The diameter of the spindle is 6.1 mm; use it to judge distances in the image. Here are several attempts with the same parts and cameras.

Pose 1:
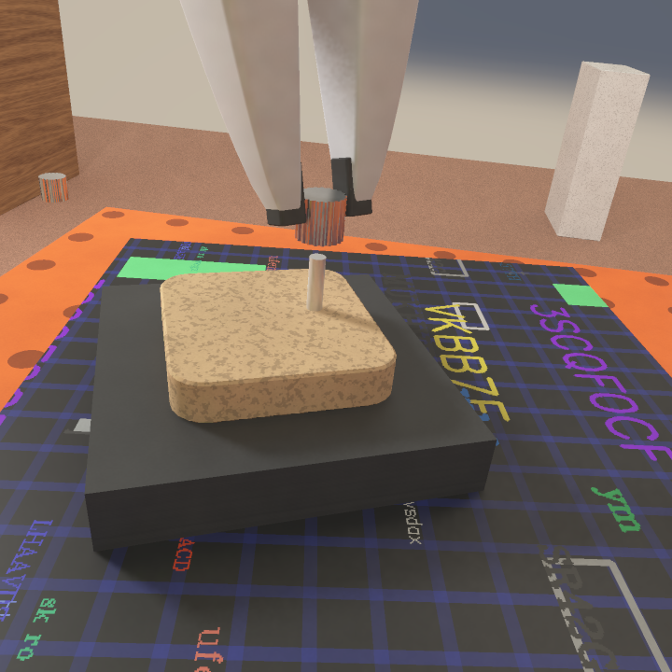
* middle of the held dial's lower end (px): [319, 237]
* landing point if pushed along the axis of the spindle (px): [317, 256]
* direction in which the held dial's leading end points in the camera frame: [-0.08, 0.87, 0.49]
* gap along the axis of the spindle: 7.4 mm

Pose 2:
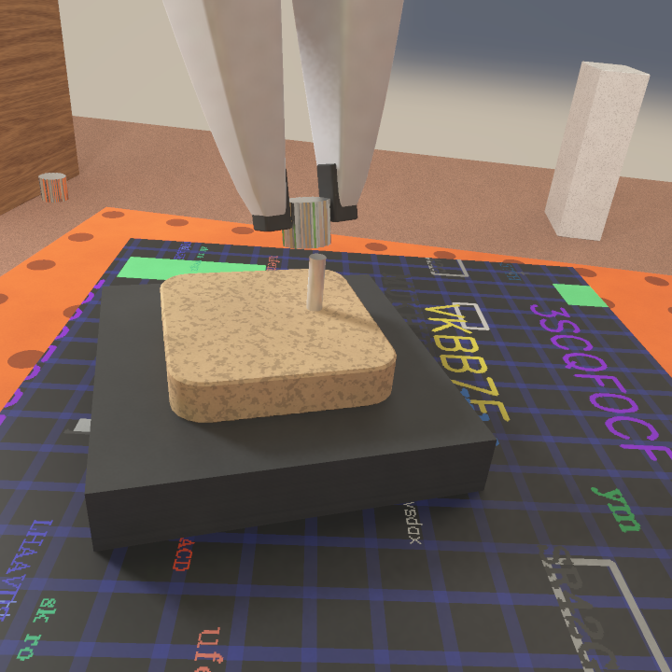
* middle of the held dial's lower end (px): [307, 244]
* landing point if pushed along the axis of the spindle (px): [306, 255]
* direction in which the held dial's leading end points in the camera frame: [0.03, 0.95, 0.32]
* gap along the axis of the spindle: 4.4 mm
